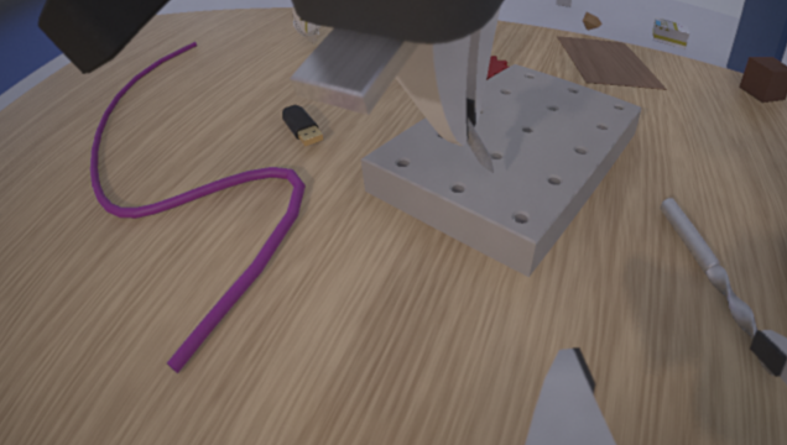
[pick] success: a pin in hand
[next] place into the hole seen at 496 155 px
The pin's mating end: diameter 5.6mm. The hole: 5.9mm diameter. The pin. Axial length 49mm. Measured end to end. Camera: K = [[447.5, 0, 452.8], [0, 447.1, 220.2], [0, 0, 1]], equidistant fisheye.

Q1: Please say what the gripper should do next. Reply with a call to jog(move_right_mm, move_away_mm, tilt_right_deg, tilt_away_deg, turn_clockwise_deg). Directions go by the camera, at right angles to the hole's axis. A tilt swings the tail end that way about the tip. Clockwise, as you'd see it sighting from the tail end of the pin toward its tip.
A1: jog(0.7, 25.9, 26, 12, 0)
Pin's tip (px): (493,172)
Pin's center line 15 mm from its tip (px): (478,148)
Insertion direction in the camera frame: [-0.02, 0.73, 0.68]
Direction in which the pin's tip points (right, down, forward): [0.44, 0.56, 0.70]
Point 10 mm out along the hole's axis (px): (497,137)
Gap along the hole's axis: 8 mm
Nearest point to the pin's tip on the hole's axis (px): (497,140)
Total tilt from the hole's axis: 28°
